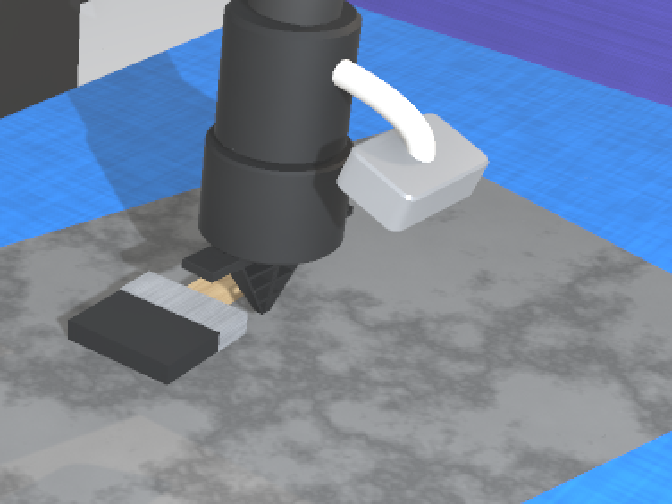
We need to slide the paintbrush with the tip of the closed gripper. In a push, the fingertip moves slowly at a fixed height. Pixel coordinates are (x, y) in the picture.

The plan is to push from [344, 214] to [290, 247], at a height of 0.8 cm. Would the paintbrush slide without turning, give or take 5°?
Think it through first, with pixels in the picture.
In the picture, it goes mostly left.
The center of mass is at [191, 305].
The push's line passes through the center of mass.
Pushing left, through the center of mass, slides it with almost no turn.
Answer: Yes.
